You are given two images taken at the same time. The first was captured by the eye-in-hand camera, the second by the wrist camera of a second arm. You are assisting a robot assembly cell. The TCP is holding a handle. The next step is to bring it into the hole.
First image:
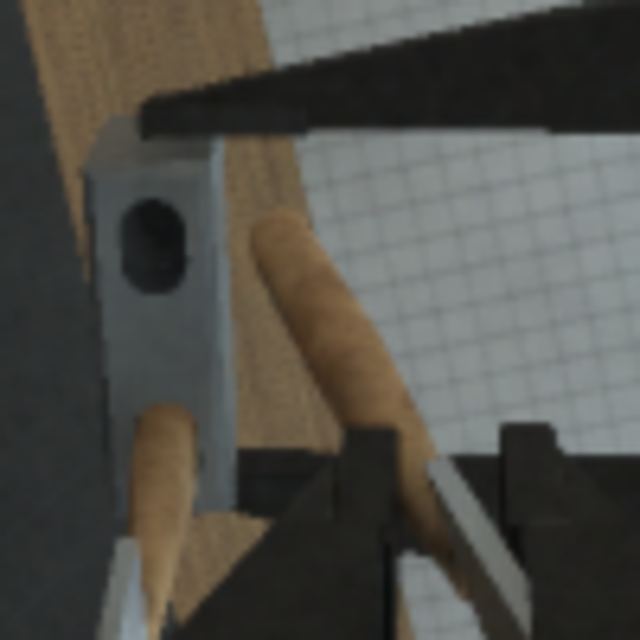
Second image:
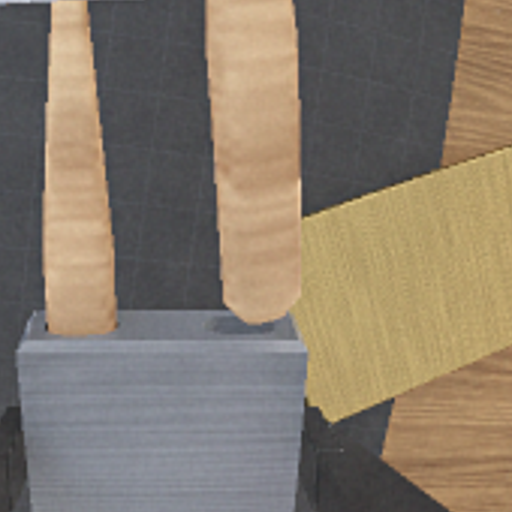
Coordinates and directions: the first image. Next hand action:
Tilt the handle's rear end 11° to the left and 5° toward the top of the picture, pivoting on its leading end. Turn it 17° clockwise, as seen from its rear end. Move the handle 20.6 mm to the left and 2.4 mm toward the bottom of the picture. Then guide it straight in.
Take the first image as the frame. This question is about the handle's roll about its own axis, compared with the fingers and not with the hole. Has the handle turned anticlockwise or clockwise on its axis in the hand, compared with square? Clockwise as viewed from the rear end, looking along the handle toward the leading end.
anticlockwise
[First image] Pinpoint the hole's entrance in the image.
(153, 247)
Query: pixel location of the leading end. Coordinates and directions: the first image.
(280, 245)
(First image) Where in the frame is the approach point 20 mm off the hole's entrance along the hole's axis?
(144, 281)
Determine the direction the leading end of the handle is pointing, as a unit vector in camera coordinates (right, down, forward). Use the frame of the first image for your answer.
[-0.27, -0.43, 0.86]
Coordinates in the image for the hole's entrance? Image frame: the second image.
(240, 324)
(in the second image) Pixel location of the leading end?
(262, 313)
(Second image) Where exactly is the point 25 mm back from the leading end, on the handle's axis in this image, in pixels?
(259, 193)
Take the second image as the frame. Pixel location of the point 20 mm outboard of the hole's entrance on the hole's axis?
(243, 236)
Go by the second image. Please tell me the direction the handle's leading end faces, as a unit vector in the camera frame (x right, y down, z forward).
[0.10, 0.77, 0.63]
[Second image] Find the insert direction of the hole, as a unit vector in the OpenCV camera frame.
[0.01, 0.87, 0.49]
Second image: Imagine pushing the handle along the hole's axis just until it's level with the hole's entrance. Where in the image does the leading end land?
(260, 364)
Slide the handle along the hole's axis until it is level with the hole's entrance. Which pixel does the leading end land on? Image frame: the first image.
(280, 229)
